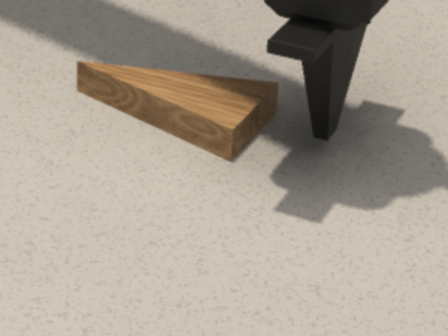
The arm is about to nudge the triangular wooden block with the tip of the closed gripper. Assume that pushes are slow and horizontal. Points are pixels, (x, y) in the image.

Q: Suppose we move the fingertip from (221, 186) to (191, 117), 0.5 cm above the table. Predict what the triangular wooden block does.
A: It slides, and turns counterclockwise by about 15° (seen from above).
